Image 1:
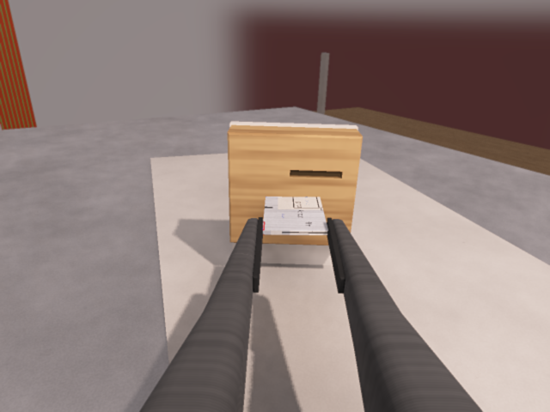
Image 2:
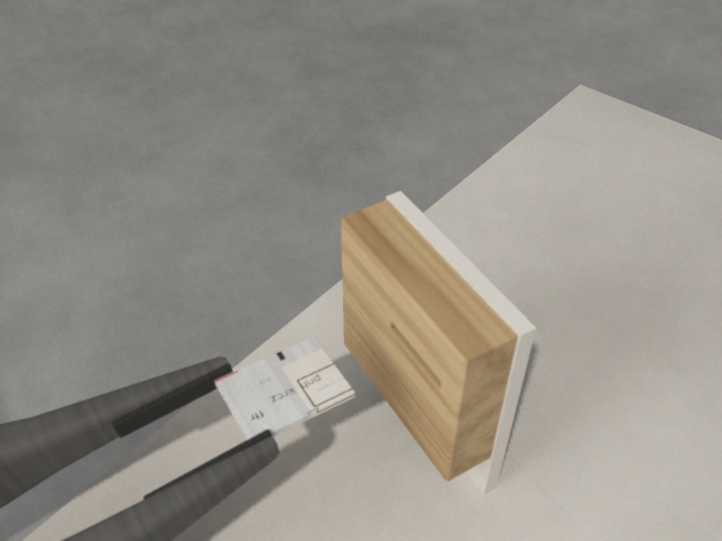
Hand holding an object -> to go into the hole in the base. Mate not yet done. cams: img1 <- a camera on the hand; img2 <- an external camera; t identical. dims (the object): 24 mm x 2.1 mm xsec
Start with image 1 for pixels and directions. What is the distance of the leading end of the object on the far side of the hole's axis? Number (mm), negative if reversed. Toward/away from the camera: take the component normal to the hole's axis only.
+2.5
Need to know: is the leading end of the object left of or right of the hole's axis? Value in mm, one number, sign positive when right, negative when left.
-12.5
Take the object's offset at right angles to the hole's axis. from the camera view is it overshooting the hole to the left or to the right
to the left
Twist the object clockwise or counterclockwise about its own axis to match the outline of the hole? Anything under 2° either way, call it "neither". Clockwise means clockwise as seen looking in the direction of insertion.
neither
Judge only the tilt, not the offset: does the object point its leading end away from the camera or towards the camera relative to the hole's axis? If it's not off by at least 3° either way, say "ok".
ok
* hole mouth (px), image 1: (316,174)
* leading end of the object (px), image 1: (292,198)
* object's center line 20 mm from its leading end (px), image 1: (294,218)
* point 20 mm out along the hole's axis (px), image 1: (319,189)
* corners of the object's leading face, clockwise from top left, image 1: (265,196), (319,196), (319,201), (265,200)
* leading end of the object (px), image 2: (334,365)
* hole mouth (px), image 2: (415,354)
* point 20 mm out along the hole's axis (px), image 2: (354,383)
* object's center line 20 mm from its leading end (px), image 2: (271,394)
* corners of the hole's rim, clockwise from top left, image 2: (391,321), (441,382), (440,390), (390,329)
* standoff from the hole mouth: 19.8 mm
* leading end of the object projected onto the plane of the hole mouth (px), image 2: (392,338)
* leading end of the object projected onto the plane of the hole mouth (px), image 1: (291,183)
